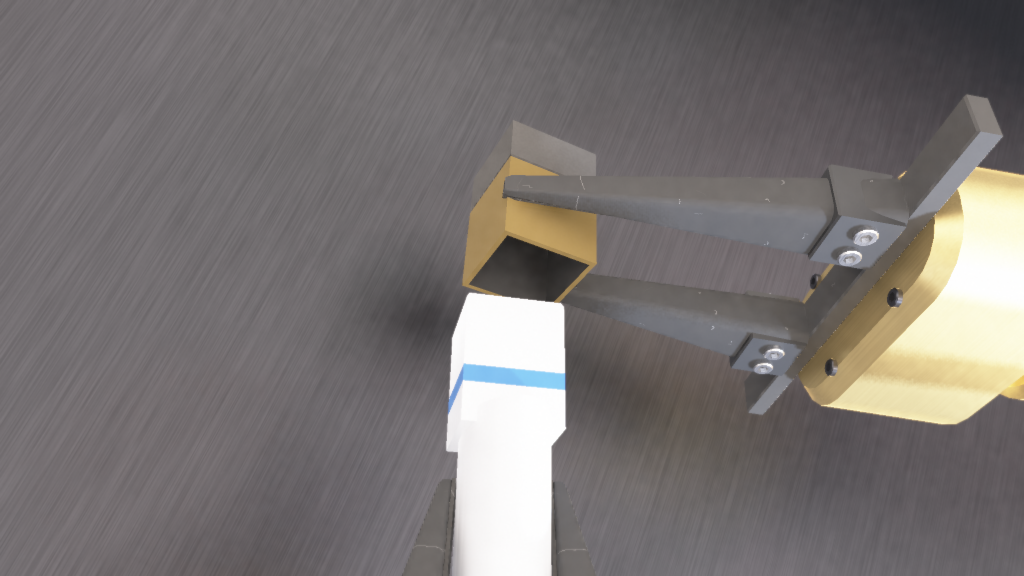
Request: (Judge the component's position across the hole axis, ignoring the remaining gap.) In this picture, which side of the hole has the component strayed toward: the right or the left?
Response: It has strayed toward the left.
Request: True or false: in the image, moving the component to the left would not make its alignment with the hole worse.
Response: False
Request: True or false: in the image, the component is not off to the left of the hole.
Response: False
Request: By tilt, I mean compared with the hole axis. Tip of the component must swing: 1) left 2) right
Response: 2
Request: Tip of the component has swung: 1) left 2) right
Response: 1
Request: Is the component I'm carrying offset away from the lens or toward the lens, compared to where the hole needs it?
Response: It's offset toward the lens.
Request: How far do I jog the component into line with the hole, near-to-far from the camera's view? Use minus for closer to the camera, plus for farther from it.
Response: +20.9 mm
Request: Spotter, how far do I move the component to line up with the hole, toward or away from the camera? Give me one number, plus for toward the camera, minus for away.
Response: -20.9 mm
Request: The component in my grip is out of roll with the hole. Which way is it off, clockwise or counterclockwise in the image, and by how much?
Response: Counterclockwise, by 14°.
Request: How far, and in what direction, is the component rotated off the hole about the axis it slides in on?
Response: 14 degrees counterclockwise
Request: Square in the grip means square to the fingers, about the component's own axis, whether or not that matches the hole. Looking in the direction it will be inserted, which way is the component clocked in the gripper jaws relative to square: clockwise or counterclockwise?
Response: Clockwise
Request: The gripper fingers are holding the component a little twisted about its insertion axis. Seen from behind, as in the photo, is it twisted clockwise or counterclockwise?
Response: Clockwise
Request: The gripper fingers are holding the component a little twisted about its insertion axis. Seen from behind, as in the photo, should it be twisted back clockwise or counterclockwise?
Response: Counterclockwise
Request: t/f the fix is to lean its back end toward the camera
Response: true
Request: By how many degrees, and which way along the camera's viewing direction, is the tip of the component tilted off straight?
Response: 8° toward the camera
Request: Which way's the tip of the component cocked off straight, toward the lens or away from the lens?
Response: Toward
